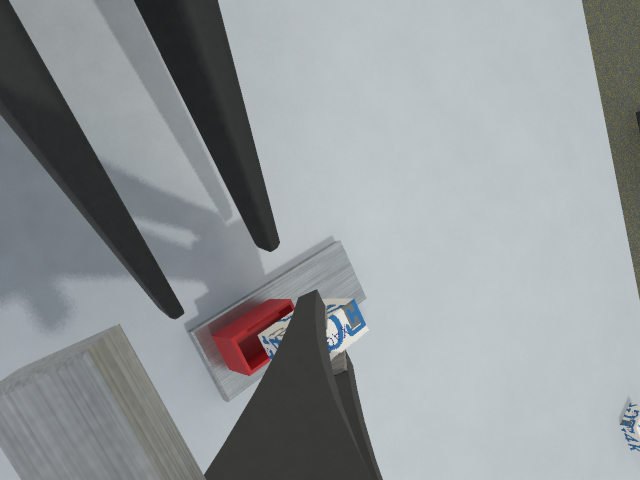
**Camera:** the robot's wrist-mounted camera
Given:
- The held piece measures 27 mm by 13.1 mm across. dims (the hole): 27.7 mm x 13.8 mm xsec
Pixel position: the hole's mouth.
[271, 336]
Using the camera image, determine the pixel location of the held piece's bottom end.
[291, 330]
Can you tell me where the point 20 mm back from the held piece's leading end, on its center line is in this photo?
[319, 333]
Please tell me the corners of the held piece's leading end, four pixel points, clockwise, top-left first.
[259, 335], [309, 301], [320, 326], [272, 362]
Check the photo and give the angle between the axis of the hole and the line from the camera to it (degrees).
28
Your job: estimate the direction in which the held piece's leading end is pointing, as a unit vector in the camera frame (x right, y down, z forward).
[-0.56, 0.12, 0.82]
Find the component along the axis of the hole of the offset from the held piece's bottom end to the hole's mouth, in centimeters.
1.0
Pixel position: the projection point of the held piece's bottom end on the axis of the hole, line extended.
[283, 337]
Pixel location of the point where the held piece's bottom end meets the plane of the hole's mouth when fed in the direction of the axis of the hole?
[279, 329]
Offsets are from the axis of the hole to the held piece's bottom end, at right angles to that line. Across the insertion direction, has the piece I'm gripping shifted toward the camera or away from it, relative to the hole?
It has shifted away from the camera.
